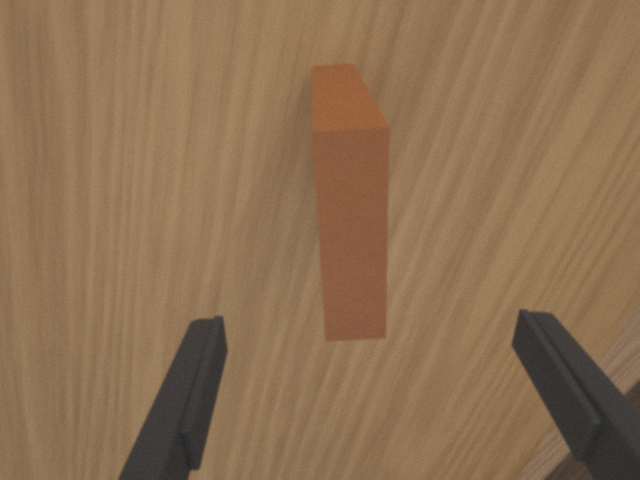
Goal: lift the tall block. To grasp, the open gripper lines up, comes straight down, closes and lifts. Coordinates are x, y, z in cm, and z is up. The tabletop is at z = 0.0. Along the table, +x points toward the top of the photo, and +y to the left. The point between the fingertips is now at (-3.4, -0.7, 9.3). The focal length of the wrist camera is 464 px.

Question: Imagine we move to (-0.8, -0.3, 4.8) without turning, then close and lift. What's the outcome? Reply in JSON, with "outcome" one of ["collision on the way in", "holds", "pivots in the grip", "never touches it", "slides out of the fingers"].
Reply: {"outcome": "holds"}

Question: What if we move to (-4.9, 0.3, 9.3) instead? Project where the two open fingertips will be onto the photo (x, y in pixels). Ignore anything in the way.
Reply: (189, 388) and (457, 383)

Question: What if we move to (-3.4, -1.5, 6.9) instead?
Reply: (276, 269) and (511, 264)

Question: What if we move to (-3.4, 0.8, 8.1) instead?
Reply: (168, 297) and (427, 292)
